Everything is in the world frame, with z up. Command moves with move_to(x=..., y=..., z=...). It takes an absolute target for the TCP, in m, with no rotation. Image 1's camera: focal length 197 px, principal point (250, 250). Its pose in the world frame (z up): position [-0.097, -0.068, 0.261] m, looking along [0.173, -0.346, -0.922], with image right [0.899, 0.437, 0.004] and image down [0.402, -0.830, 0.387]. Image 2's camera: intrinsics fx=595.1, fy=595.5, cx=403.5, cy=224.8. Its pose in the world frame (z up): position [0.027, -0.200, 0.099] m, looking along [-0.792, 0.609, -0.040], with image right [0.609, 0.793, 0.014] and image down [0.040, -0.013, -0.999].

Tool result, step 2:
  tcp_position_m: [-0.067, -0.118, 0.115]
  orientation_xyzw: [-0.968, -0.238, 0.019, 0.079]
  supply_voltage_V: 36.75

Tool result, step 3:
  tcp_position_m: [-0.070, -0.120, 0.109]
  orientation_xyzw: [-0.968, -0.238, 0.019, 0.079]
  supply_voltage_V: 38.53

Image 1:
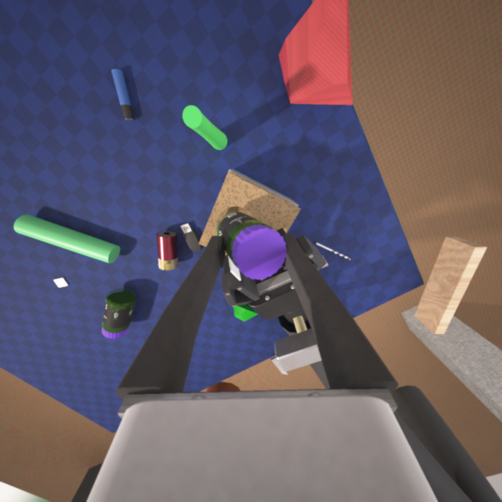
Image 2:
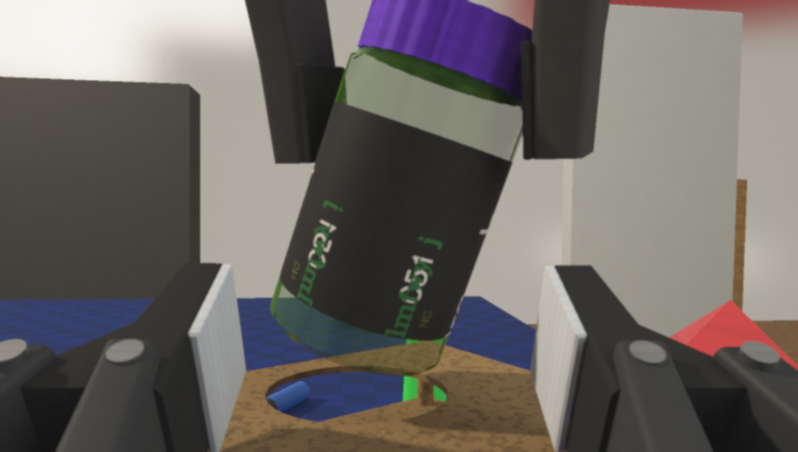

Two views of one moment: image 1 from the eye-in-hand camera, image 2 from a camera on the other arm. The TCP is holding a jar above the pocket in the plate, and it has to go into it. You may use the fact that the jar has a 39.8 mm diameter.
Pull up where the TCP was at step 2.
[-0.067, -0.118, 0.115]
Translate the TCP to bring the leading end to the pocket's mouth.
move_to(x=-0.071, y=-0.118, z=0.096)
